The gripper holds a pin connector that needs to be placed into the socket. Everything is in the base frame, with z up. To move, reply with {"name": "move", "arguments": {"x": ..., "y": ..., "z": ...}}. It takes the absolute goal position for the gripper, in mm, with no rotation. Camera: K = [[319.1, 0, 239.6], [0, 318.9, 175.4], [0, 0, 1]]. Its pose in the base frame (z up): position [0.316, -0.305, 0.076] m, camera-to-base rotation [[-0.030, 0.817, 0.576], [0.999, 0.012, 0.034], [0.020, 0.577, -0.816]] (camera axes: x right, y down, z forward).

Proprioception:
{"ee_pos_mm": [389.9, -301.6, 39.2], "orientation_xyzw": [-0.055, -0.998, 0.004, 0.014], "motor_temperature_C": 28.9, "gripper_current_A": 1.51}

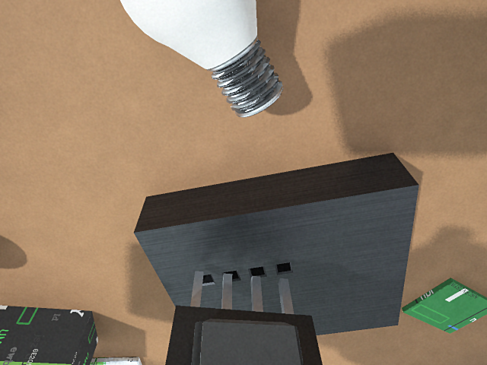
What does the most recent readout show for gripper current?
1.51 A

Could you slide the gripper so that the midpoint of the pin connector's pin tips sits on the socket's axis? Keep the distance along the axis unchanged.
{"name": "move", "arguments": {"x": 393.7, "y": -300.5, "z": 39.2}}

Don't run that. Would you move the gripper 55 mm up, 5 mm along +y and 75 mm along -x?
{"name": "move", "arguments": {"x": 314.9, "y": -296.6, "z": 94.2}}
